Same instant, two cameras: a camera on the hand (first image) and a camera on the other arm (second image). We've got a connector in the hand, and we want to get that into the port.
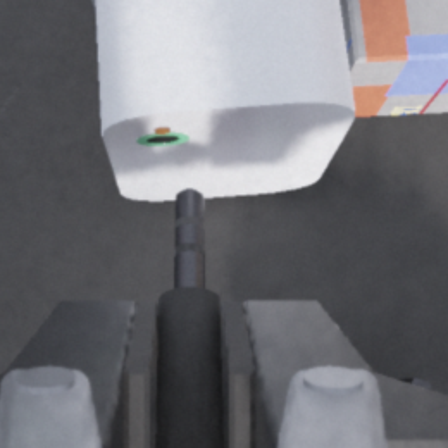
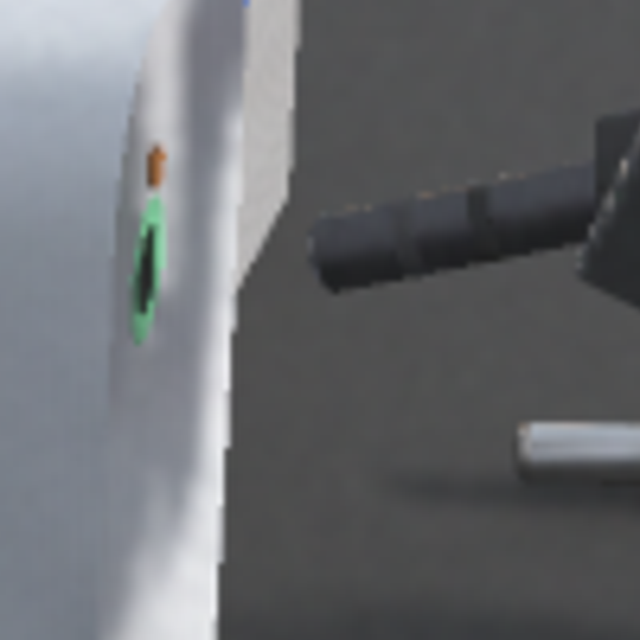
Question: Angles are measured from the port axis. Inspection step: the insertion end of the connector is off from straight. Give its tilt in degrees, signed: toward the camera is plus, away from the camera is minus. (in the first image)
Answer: -20°
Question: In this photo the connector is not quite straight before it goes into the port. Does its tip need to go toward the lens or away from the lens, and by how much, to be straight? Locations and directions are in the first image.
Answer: Toward the lens, 20°
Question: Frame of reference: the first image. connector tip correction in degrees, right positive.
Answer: -4
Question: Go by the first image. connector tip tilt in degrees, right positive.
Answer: 4
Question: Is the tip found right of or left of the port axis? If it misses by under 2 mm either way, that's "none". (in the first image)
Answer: right
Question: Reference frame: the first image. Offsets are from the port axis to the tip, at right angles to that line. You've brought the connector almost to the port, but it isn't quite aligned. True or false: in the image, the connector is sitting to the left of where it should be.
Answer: False
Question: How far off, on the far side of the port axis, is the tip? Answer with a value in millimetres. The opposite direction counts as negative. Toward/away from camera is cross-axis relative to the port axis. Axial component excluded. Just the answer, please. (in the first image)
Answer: -0.3
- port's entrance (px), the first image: [163, 139]
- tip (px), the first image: [189, 193]
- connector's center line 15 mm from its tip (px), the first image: [189, 309]
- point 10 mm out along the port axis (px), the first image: [168, 219]
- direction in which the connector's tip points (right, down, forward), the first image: [0.00, -0.75, 0.66]
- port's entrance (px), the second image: [147, 269]
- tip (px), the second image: [316, 256]
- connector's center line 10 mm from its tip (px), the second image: [530, 213]
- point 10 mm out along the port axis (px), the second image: [372, 295]
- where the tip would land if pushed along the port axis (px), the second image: [160, 238]
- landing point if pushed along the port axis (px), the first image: [185, 136]
